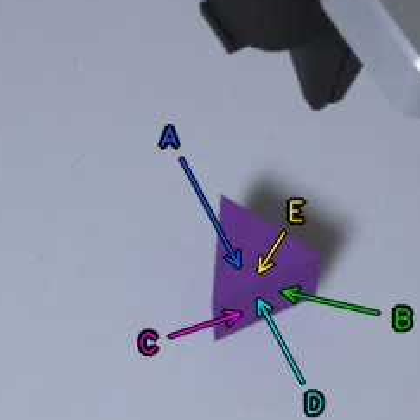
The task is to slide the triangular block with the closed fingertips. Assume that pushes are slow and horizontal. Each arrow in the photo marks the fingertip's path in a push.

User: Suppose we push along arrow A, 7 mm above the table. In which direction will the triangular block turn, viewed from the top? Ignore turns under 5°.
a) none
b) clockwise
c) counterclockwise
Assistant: a
